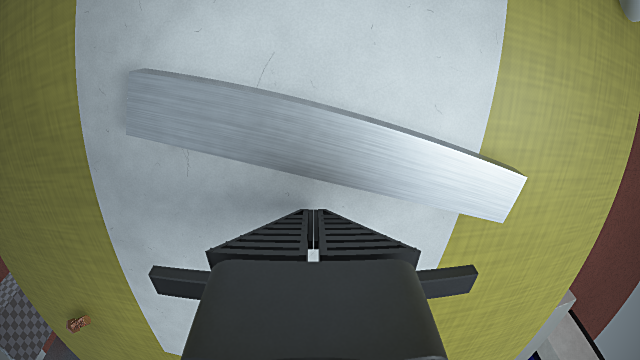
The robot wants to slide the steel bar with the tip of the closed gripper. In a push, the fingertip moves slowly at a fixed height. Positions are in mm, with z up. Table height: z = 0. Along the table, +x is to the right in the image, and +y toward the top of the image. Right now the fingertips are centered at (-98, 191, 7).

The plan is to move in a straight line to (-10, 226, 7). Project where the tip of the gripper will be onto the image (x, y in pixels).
(497, 144)

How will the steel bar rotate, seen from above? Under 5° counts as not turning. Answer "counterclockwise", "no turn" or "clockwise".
counterclockwise

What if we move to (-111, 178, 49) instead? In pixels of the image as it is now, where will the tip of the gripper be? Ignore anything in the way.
(281, 301)

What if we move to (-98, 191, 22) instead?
(313, 233)

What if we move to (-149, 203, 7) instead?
(203, 191)

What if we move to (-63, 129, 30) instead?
(380, 327)
